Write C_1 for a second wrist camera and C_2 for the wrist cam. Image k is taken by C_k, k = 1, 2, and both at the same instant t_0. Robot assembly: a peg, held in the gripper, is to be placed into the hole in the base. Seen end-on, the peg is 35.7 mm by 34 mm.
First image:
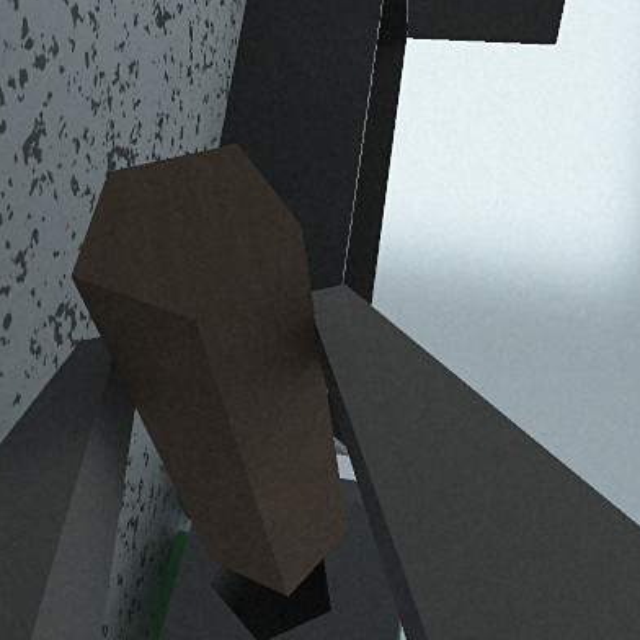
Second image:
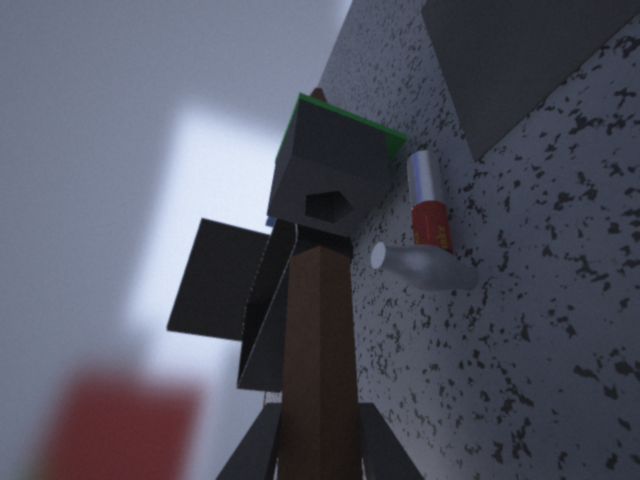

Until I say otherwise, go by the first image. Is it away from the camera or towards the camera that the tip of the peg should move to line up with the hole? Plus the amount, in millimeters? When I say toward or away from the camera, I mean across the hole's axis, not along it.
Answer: 3 mm away
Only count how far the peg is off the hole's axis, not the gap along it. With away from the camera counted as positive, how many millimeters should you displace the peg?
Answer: 3 mm
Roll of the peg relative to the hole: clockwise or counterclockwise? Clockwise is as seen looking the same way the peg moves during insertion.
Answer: Counterclockwise
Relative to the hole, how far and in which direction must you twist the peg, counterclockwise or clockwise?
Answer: Twist it 22° clockwise.
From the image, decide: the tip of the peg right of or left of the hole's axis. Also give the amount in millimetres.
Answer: 3 mm right
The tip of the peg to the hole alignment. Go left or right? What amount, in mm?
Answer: 3 mm left
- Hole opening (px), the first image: [273, 577]
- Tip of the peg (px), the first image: [274, 523]
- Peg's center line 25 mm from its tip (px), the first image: [261, 481]
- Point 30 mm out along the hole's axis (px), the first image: [265, 537]
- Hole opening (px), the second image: [327, 207]
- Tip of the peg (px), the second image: [319, 261]
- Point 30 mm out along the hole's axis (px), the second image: [326, 243]
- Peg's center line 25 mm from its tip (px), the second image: [319, 300]
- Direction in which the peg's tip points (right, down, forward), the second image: [0.00, -0.84, 0.55]
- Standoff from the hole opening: 46 mm
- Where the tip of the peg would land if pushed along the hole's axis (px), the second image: [322, 204]
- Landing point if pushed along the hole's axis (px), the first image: [286, 585]
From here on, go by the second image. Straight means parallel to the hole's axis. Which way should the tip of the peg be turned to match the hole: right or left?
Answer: Right
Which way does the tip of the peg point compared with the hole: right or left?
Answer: Left
